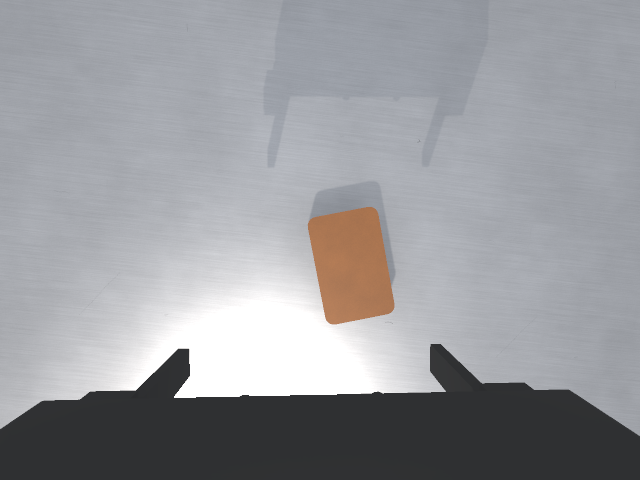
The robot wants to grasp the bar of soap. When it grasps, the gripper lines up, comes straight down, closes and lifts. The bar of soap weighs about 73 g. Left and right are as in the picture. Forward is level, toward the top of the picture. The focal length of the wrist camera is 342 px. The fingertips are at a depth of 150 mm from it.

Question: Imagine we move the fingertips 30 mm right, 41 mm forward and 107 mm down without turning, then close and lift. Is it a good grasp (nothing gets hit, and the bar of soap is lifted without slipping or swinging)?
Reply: Yes.

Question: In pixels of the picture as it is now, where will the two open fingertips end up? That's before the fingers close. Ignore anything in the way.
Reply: (280, 246) and (420, 245)

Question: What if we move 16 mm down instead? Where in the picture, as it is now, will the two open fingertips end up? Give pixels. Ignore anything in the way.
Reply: (202, 347) and (417, 343)

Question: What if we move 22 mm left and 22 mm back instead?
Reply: (141, 411) and (380, 406)

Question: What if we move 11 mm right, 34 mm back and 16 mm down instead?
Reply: (225, 414) and (437, 409)

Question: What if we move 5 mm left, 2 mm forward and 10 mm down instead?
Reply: (186, 348) and (411, 345)
